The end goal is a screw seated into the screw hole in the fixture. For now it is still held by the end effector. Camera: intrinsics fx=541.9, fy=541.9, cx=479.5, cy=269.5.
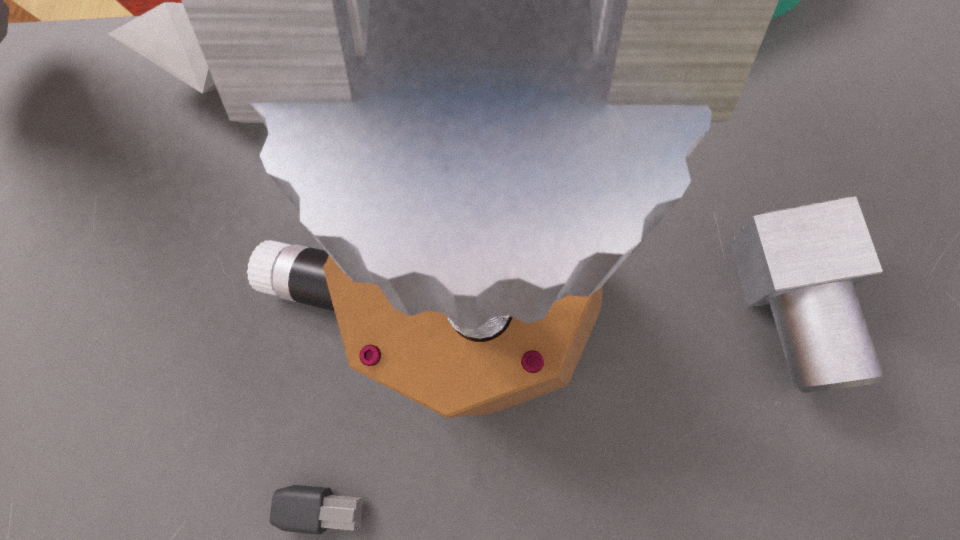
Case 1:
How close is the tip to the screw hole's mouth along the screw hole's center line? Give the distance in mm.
Hard to tell from nearly end-on: probably 0 to 6 mm. A side view would settle it.
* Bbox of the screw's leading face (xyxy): [448, 277, 508, 336]
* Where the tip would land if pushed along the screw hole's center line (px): [480, 308]
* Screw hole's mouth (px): [480, 308]
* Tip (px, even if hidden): [478, 306]
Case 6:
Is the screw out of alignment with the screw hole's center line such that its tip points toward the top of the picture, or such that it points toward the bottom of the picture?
Down
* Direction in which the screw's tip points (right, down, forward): [-0.01, 0.28, 0.96]
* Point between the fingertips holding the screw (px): [480, 219]
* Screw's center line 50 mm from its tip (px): [479, 255]
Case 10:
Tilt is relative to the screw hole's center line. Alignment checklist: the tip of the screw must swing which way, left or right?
right
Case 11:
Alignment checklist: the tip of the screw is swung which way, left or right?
left
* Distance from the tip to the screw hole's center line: 0.0 mm
